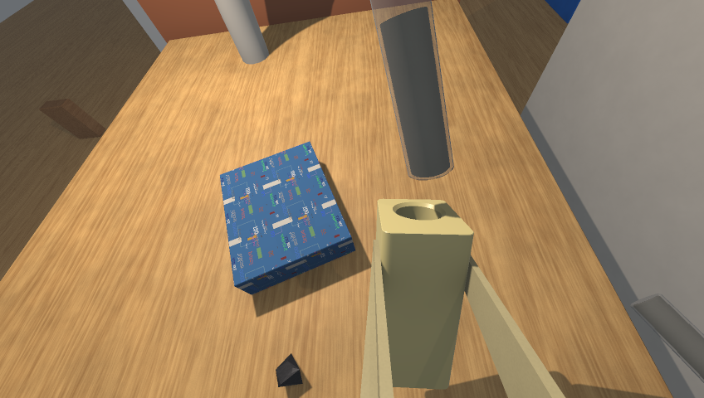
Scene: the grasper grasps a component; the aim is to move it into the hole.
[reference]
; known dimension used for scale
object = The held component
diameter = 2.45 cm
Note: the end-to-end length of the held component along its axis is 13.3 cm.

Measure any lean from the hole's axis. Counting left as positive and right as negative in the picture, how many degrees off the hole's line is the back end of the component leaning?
14°
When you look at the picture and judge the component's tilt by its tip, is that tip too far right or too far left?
The tip is too far right.
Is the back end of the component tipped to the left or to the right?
left
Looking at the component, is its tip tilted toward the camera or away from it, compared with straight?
away
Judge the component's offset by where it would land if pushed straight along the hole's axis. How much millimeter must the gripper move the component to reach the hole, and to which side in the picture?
4.5 mm to the left
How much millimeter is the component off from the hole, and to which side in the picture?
4.5 mm to the right
